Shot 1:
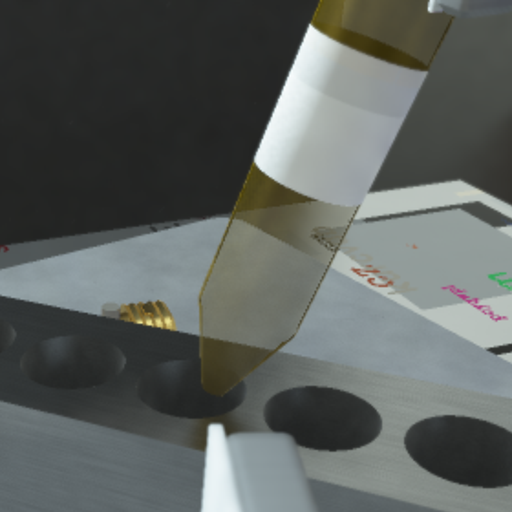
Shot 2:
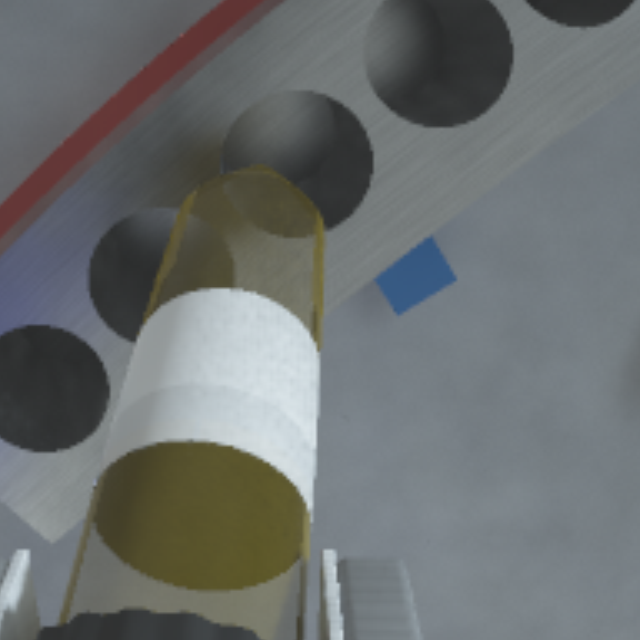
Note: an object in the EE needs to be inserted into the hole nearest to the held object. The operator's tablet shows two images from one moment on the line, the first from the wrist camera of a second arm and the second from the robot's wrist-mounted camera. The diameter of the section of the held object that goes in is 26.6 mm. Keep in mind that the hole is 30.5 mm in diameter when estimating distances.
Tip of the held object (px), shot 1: [213, 388]
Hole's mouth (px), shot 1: [190, 387]
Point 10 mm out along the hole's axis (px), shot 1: [192, 356]
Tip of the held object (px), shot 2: [260, 179]
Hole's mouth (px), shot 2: [297, 164]
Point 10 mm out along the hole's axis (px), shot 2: [302, 173]
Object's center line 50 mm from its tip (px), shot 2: [233, 325]
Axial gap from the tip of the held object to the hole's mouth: 3.2 mm
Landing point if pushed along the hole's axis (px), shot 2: [259, 176]
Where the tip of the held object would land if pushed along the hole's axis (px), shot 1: [212, 398]

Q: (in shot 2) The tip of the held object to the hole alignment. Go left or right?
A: Right

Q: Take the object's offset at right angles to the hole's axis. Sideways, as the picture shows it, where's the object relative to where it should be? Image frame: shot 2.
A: Too far left

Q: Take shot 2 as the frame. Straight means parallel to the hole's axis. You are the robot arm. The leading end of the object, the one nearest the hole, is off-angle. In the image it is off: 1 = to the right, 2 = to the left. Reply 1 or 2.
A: 1

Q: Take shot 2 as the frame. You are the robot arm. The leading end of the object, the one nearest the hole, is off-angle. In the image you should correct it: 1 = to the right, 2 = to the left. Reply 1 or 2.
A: 2

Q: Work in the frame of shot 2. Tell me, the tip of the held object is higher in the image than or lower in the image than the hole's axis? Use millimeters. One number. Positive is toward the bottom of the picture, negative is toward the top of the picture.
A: 2.4

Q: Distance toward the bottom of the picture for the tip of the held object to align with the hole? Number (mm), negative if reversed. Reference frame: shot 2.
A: -2.4

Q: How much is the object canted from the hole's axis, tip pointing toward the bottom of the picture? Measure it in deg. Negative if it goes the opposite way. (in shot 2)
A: -16

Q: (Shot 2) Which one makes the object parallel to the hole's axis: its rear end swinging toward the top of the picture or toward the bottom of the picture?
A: Up
